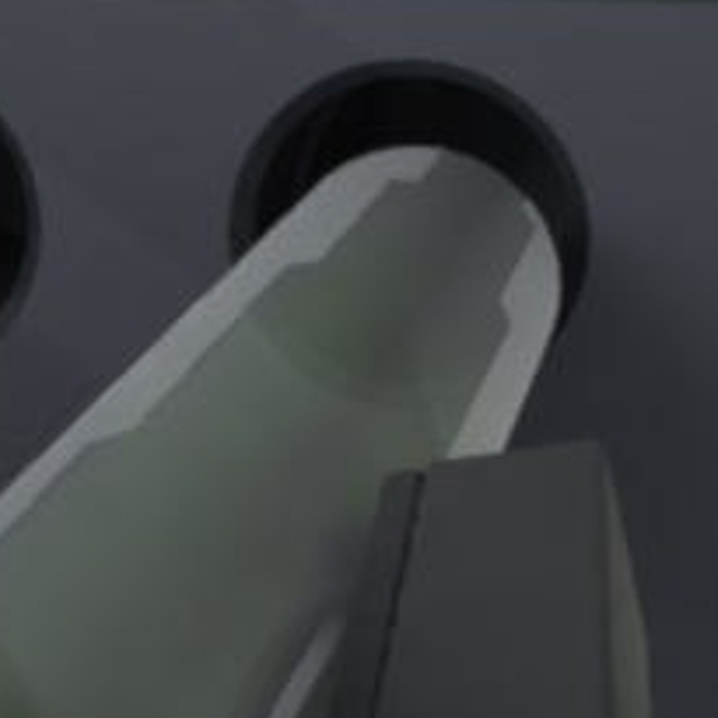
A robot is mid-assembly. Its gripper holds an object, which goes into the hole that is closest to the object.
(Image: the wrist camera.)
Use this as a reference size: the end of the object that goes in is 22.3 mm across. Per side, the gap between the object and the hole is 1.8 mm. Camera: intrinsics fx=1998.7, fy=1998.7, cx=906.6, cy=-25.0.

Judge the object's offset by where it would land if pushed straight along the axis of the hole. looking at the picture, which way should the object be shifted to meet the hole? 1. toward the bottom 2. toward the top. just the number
2
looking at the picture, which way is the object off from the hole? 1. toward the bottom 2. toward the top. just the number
1
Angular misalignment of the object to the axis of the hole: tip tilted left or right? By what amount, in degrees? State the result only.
Left, 0.2 deg
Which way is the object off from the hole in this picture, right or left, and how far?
Right, 1.2 mm
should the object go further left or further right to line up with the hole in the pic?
further left
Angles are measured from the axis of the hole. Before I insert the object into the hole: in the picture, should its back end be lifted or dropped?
Lifted
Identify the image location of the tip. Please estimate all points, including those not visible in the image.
x=420, y=280
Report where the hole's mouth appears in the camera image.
x=409, y=236
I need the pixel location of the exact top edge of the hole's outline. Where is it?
x=405, y=78
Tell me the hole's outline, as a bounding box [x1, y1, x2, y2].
[249, 79, 569, 390]
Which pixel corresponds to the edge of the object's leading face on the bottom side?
x=424, y=400
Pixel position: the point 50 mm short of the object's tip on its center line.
x=246, y=538
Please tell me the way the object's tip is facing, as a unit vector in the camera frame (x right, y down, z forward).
[-0.05, -0.13, 0.99]
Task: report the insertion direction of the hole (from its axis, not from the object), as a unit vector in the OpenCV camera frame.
[-0.05, -0.10, 0.99]
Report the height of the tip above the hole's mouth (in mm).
2.0 mm
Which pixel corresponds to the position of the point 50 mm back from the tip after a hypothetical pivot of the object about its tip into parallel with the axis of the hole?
x=242, y=513
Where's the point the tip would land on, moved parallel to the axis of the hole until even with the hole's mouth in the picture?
x=425, y=274
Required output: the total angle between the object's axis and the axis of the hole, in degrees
1.7 deg
